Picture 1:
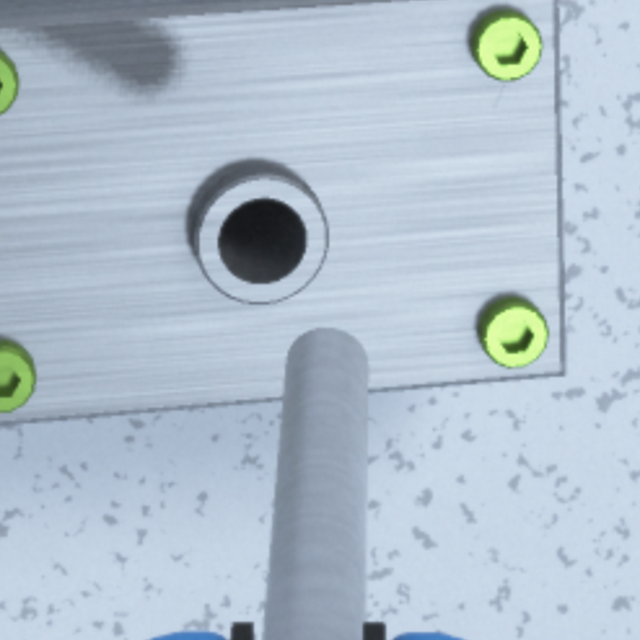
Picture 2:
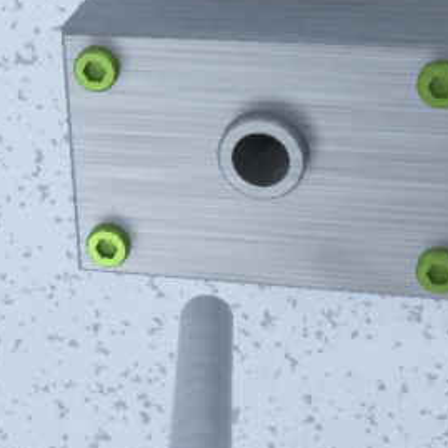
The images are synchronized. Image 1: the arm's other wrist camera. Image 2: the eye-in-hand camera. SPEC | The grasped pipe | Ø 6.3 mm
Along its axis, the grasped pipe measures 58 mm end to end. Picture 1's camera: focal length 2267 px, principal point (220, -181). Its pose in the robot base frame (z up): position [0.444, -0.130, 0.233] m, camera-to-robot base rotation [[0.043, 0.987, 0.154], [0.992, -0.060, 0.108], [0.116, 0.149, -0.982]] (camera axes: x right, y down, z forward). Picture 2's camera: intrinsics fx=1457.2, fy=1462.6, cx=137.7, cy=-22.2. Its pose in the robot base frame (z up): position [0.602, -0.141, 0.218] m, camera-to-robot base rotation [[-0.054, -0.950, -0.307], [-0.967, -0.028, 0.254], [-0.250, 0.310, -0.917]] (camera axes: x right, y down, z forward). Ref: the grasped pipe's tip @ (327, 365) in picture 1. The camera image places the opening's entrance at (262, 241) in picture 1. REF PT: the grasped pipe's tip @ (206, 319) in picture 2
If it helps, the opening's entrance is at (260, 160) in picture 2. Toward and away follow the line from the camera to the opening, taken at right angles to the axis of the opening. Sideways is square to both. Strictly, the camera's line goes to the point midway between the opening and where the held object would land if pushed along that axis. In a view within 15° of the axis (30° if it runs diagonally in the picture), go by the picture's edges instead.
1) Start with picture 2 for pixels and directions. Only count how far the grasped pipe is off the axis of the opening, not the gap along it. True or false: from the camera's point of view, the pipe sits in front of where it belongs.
False

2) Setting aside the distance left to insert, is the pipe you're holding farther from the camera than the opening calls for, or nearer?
Farther

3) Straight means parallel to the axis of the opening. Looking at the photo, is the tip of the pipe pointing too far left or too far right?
It's pointing too far left.

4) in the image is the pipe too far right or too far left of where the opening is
too far right

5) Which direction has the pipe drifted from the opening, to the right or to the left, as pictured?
It has drifted to the right.

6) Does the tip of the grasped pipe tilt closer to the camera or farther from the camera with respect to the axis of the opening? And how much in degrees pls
farther, 8°

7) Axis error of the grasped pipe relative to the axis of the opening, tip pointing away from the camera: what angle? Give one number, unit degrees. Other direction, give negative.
8
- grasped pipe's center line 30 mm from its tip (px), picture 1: (316, 588)
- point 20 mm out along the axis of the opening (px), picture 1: (294, 320)
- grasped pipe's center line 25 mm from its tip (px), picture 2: (200, 434)
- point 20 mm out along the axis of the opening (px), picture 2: (233, 226)
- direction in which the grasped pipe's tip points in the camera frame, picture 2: [0.07, -0.23, 0.97]
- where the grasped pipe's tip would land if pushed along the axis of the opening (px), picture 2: (261, 180)
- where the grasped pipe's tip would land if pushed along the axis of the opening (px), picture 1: (261, 209)

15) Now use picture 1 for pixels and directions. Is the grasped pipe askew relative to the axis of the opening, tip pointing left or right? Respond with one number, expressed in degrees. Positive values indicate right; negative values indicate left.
12
